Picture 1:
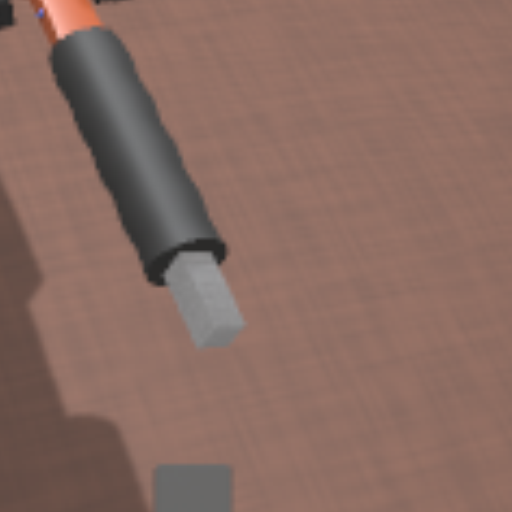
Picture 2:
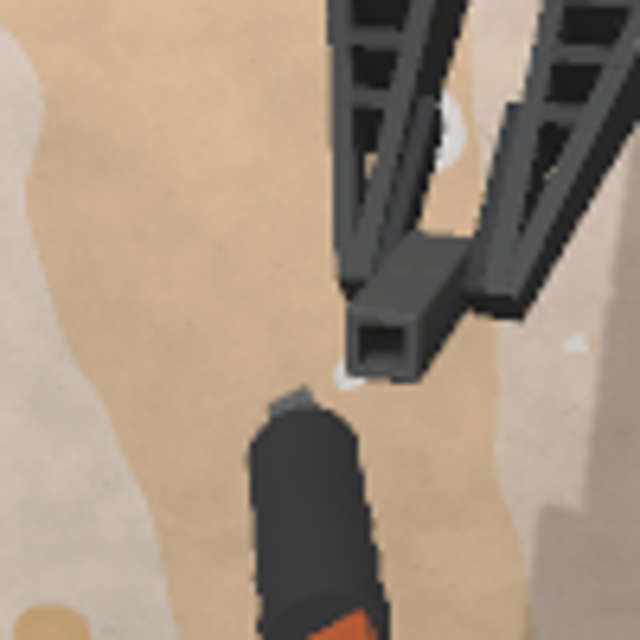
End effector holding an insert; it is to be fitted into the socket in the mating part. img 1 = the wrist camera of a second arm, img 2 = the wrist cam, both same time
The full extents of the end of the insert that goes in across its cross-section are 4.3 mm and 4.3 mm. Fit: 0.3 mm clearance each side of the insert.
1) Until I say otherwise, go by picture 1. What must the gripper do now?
Tilt the insert's back end 22° right and 4° to the far side, pivoting on its tip. Roll it 29° clockwise, as seen from its back end. Shift the insert 3 mm left. Then slide it straight in.
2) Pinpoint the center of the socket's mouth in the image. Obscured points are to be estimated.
(193, 478)
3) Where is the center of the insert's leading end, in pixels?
(221, 337)
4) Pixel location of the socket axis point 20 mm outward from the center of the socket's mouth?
(192, 316)
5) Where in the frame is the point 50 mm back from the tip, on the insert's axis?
(70, 22)
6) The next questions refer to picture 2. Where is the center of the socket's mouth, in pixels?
(381, 347)
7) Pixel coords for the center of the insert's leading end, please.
(297, 411)
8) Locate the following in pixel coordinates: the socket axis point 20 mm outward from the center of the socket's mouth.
(319, 432)
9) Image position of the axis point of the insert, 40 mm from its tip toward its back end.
(322, 613)
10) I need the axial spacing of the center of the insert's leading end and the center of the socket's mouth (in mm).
17 mm
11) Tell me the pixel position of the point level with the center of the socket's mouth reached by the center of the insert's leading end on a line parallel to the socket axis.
(351, 341)
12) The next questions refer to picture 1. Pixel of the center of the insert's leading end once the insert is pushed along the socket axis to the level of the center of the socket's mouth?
(223, 477)
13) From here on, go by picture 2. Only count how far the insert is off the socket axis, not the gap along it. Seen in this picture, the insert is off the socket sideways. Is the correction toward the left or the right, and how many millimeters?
Toward the right, 3 mm
